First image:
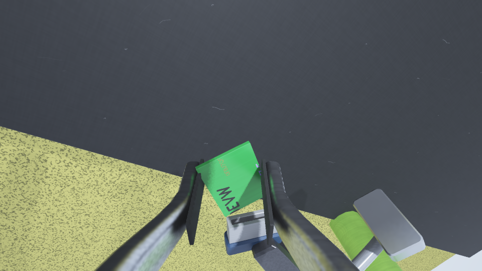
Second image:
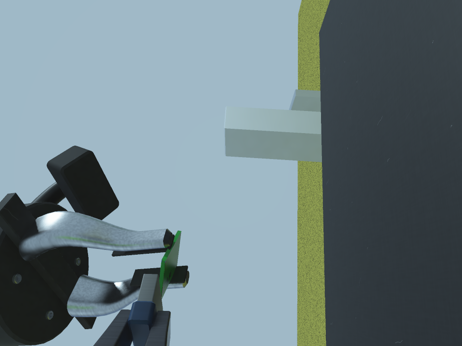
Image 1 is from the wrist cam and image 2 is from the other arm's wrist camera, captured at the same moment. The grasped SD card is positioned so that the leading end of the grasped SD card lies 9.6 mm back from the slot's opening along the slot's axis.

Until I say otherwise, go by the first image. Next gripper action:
Swing the grasped SD card's tail end 20 deg to the right, pivoting on its leading end. Turn it 5 deg clockwise, as seen from its tail end. Move the grasped SD card 4.4 mm to the right. Then slide it straight in.
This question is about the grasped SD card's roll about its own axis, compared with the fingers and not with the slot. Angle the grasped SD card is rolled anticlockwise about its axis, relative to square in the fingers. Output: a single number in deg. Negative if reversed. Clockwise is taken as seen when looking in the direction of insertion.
19
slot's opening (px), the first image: [255, 216]
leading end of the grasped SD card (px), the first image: [247, 203]
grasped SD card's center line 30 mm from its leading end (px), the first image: [224, 158]
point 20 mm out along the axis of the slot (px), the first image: [257, 190]
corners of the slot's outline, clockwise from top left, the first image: [230, 219], [277, 209], [279, 213], [232, 224]
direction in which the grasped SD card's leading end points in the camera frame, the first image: [0.33, 0.78, 0.54]
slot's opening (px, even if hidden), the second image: [153, 292]
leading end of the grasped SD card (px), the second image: [161, 281]
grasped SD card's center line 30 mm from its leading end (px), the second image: [176, 250]
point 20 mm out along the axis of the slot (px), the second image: [161, 258]
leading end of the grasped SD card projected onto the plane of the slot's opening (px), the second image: [157, 298]
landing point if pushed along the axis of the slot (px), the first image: [246, 215]
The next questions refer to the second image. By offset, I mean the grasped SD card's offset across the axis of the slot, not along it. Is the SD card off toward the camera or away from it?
away
